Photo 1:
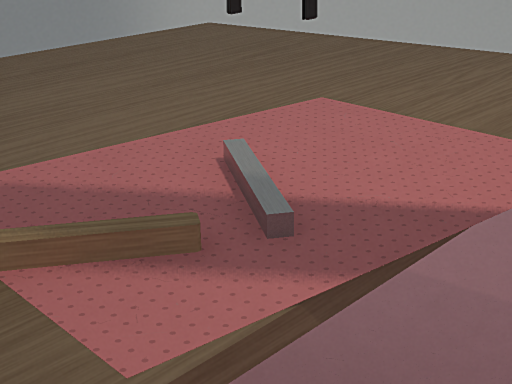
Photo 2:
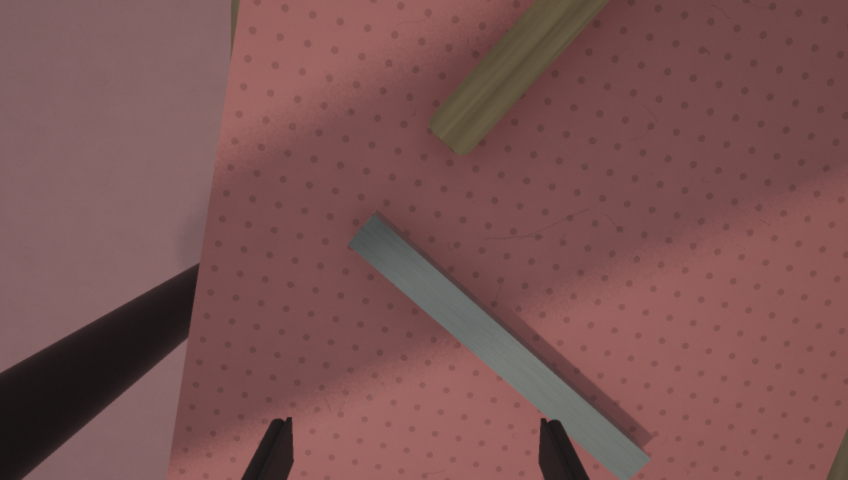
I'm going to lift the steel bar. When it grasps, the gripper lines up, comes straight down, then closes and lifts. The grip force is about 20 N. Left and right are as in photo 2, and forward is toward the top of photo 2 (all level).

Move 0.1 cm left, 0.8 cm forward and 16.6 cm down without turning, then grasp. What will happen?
It swings in the fingers, since they grip too far from its center of mass.

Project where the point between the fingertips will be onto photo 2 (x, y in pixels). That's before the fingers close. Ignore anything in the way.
[416, 270]

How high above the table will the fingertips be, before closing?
0.8 cm

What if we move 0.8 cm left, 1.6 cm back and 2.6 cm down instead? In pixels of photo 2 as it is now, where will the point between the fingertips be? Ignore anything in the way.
[393, 438]

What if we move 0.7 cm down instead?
[416, 426]

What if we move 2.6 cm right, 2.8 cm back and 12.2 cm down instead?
[466, 357]

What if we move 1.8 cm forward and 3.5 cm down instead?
[416, 334]
